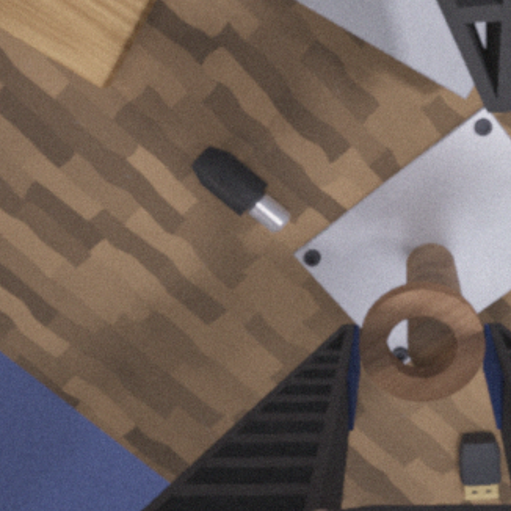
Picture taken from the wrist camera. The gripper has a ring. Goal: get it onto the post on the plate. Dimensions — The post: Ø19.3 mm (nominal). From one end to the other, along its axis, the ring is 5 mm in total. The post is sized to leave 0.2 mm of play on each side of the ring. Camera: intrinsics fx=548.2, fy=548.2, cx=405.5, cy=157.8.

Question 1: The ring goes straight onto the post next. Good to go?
No. Shift the ring 5.2 mm right and 4.0 mm farther from the camera. Then guide it straight on.
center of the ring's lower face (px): (421, 337)
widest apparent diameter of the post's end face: 66 px
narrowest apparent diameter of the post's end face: 58 px
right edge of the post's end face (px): (473, 344)
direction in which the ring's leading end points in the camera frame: [-0.01, -0.24, 0.97]

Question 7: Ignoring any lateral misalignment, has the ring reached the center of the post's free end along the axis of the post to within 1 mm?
yes
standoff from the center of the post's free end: 0.2 mm
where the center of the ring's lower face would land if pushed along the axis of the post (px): (421, 336)
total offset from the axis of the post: 6.6 mm
